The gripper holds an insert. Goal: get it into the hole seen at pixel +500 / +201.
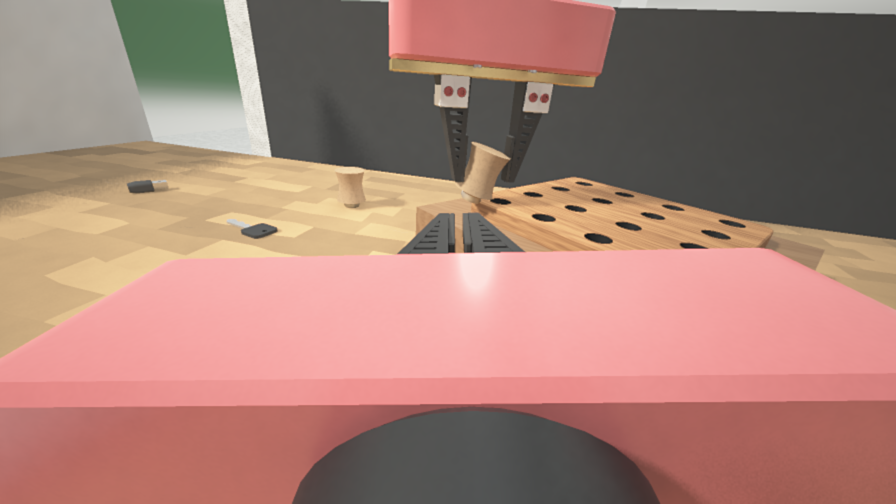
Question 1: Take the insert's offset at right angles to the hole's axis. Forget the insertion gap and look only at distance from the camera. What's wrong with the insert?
Too close to the camera.
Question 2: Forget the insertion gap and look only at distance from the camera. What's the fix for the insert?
Move it away from the camera.
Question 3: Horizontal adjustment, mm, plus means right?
22.6 mm
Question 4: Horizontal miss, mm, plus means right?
-22.6 mm
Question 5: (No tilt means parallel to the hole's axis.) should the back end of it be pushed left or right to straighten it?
left
